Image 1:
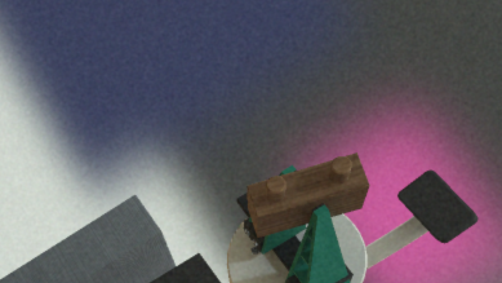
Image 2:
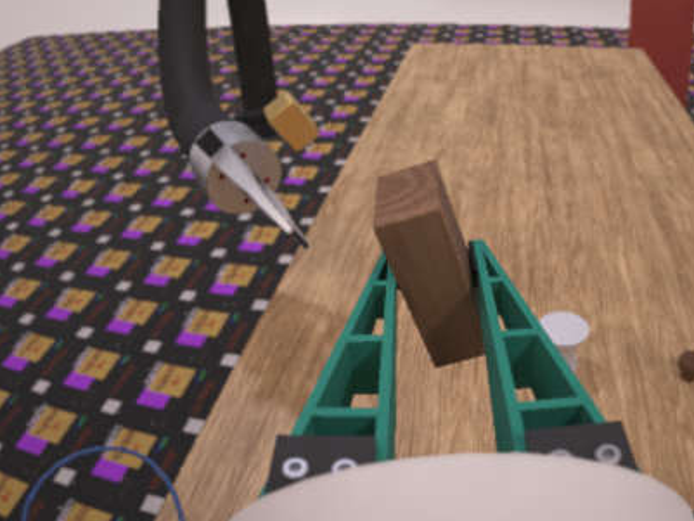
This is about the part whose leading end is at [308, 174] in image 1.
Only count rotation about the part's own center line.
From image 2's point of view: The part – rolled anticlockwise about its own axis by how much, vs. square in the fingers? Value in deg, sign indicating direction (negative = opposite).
+17
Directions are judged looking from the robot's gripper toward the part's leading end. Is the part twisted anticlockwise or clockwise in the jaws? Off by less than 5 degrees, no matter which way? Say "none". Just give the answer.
Anticlockwise
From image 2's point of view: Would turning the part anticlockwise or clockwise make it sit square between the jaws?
Clockwise
